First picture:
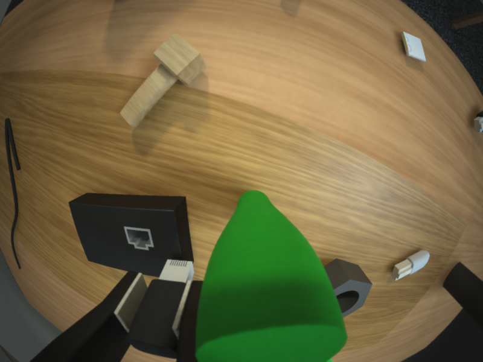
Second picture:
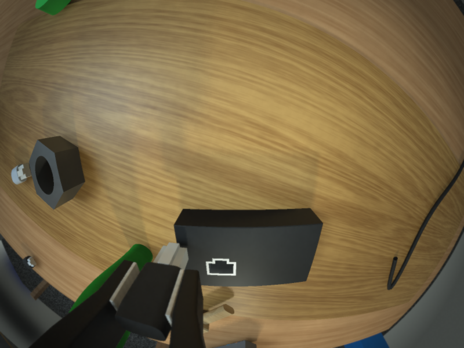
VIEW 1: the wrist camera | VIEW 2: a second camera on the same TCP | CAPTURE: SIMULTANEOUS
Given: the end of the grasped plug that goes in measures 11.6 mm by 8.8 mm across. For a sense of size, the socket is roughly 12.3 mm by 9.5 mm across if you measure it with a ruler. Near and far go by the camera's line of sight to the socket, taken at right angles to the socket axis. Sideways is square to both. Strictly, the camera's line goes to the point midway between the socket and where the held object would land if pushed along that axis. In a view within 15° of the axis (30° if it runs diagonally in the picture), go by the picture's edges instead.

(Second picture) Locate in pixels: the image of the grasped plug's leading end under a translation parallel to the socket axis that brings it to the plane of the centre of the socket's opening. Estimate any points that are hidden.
[177, 248]

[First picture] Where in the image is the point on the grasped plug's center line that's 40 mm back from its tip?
[154, 342]

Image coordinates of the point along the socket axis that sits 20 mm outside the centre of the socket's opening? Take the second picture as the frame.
[218, 300]

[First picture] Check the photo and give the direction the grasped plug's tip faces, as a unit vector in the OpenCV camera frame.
[-0.02, -0.29, 0.96]

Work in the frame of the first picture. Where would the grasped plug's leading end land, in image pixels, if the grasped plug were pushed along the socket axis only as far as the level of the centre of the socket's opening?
[182, 261]

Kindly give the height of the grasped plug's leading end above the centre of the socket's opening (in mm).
2.8 mm

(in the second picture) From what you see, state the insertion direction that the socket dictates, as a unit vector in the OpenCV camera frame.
[0.01, -0.26, 0.97]

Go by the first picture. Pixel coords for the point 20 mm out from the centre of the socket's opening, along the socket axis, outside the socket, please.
[116, 261]

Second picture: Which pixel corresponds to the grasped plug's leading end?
[175, 252]

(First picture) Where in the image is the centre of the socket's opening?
[138, 236]

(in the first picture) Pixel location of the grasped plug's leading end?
[181, 265]

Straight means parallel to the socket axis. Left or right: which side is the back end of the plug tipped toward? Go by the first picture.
Right

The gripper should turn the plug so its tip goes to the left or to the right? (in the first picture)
So the tip goes to the right.

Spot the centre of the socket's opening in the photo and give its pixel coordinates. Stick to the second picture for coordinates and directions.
[221, 268]

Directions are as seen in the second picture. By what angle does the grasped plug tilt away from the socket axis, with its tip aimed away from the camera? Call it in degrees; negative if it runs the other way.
1
